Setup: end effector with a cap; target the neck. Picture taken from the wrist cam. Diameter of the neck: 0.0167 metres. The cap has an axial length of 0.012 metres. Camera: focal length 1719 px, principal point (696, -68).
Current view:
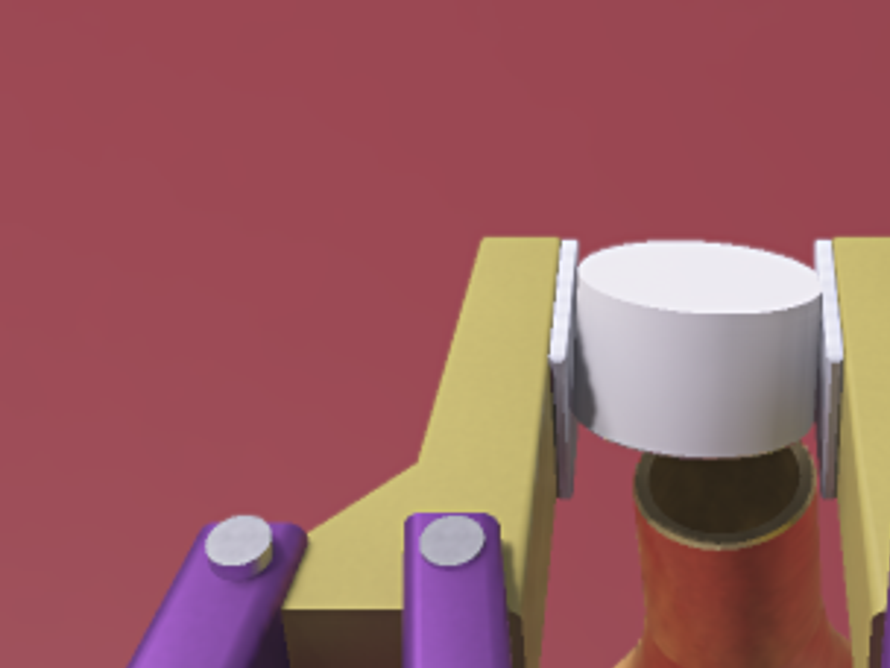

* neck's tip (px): (724, 475)
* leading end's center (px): (692, 412)
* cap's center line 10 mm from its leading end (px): (699, 302)
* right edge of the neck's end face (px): (816, 467)
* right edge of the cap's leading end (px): (812, 418)
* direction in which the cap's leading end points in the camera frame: [-0.06, 0.99, 0.09]
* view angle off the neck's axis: 46°
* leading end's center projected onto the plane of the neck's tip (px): (696, 470)
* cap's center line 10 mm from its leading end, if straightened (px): (684, 323)
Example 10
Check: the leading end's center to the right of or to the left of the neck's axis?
left
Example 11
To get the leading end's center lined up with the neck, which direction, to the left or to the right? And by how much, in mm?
2.4 mm right
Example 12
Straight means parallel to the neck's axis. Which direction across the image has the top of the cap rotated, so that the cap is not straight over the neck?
Right
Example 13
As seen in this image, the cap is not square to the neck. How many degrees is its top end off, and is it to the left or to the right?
8 degrees, to the right
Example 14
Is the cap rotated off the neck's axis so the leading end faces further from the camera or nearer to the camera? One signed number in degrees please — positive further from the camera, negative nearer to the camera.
-22
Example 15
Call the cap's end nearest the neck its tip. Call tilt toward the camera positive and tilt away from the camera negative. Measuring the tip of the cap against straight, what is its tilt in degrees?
+22°
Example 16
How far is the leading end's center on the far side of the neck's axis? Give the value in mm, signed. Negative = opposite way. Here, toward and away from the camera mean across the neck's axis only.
0.9
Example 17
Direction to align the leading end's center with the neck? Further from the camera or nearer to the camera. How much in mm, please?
0.9 mm nearer
